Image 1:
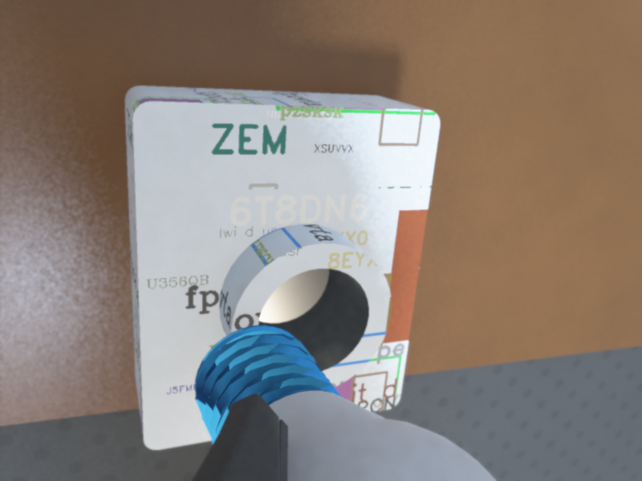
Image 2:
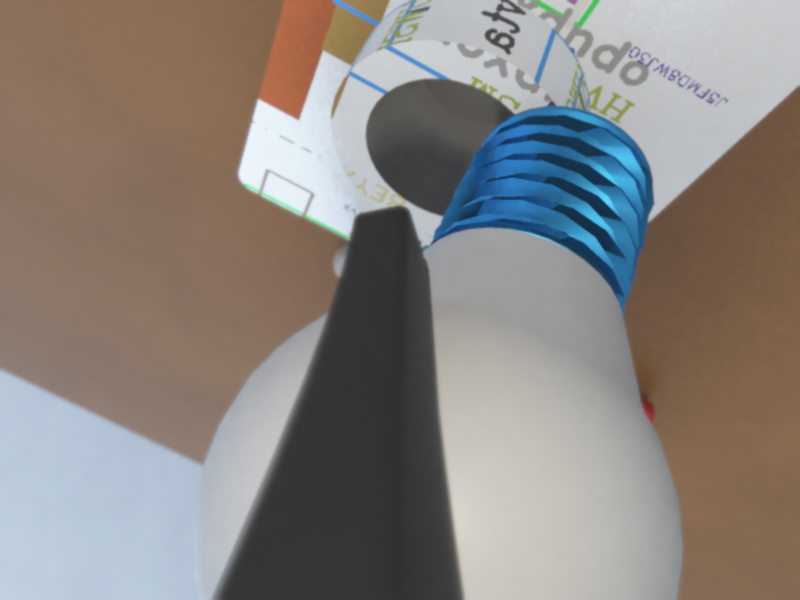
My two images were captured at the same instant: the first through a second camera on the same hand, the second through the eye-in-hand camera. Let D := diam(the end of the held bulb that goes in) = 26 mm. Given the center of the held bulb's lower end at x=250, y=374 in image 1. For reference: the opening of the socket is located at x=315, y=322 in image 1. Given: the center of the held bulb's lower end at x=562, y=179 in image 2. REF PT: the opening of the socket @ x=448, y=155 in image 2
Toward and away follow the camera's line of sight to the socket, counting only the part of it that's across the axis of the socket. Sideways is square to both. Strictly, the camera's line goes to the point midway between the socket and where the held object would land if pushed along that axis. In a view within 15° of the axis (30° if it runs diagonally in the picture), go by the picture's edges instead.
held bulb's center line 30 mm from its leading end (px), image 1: x=304, y=467
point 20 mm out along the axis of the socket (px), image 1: x=350, y=370
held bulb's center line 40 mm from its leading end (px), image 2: x=478, y=401
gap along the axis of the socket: 3 mm
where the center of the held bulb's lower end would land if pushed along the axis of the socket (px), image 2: x=566, y=165
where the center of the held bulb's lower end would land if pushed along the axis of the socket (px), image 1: x=247, y=366

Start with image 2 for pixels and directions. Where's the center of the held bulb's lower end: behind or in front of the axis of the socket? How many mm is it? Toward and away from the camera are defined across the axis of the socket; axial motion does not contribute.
in front, 5 mm

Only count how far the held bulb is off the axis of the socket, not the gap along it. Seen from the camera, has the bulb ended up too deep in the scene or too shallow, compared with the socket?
Too shallow

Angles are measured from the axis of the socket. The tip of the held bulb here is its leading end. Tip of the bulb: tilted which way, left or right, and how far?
3.8° to the right

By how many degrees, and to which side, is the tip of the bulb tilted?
3.8° to the right

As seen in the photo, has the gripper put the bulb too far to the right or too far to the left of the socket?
It has put it too far to the right.

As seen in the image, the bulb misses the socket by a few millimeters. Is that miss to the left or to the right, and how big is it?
To the right, 17 mm

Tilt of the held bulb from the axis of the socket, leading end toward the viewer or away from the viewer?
away

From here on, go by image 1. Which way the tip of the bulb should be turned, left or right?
It should be turned to the right.

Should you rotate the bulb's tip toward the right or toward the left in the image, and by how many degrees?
Toward the right, 3.2°

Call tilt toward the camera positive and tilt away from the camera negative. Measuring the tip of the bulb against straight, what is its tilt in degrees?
+2.8°

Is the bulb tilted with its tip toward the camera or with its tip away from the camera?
It's tilted 2.8° with its tip toward the camera.
